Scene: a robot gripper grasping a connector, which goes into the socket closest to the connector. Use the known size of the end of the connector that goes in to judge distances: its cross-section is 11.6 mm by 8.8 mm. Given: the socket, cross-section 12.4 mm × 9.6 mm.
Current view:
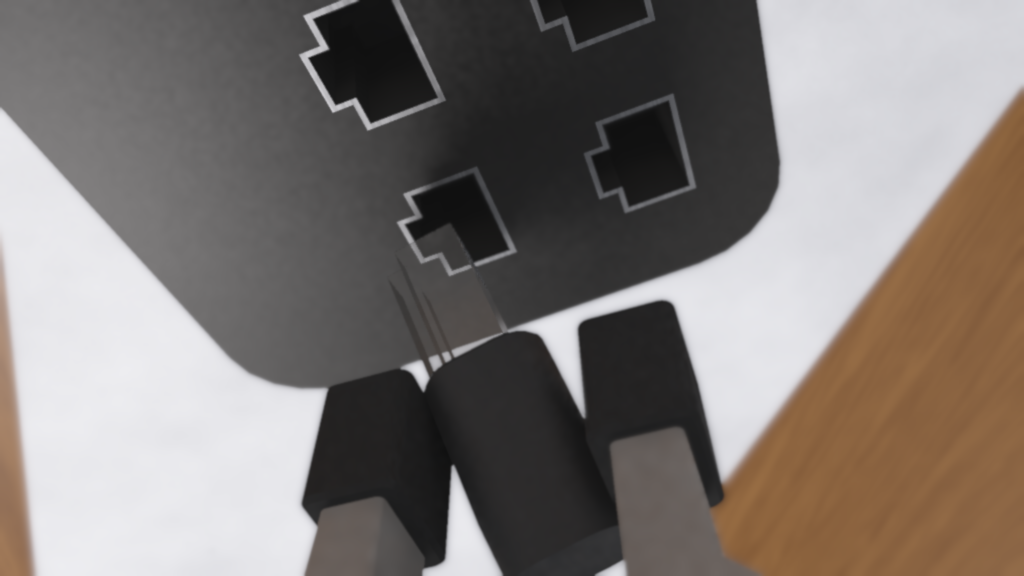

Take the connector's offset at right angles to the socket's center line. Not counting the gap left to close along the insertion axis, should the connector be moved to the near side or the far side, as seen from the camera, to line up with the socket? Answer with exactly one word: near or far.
near
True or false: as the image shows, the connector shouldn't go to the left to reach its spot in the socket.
True
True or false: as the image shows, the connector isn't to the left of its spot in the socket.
False
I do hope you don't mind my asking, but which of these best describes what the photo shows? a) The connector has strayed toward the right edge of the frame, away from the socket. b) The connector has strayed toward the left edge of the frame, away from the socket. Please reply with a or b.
b
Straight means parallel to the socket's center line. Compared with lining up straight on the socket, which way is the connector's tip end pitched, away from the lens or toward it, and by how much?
Toward the lens, 12°
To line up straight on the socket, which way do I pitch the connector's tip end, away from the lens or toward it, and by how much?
Away from the lens, 12°
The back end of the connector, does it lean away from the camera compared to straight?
Yes
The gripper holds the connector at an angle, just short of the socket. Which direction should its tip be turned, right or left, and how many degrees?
Right, 13 degrees
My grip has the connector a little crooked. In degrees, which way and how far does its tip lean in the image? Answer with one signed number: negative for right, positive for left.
13°
